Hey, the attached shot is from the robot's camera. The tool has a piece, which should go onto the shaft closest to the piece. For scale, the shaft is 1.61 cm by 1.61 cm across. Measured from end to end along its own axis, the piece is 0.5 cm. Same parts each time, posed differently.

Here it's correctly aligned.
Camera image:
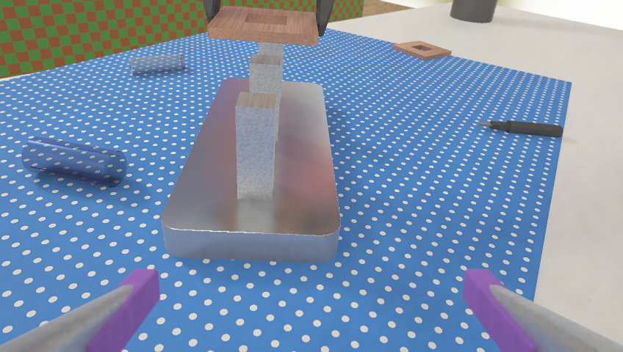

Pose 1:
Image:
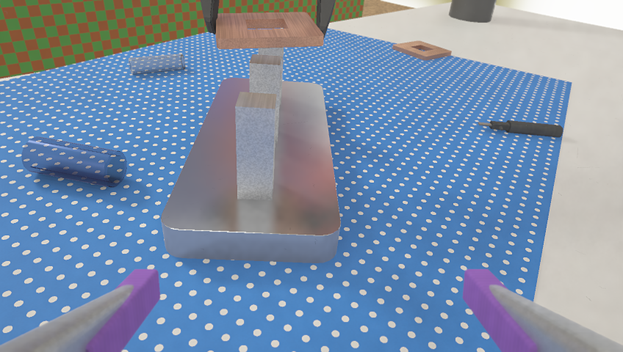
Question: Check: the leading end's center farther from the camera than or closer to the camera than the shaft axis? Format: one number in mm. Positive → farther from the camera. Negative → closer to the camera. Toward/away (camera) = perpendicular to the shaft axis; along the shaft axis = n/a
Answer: 4
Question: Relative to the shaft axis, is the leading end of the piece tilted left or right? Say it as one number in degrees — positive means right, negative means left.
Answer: 3.2
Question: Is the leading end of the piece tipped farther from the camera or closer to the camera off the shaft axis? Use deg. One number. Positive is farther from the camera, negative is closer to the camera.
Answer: 0.8
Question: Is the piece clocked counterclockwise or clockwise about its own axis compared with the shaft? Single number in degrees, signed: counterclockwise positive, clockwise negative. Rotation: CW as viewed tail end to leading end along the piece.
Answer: 9.1
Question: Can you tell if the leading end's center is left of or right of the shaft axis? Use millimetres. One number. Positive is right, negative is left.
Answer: 0
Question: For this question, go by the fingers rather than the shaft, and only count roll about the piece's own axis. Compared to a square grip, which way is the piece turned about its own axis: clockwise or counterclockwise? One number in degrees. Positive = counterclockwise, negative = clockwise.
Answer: 9.1
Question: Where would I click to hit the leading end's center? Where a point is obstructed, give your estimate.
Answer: (266, 33)
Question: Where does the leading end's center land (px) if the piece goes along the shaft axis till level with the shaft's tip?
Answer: (266, 57)
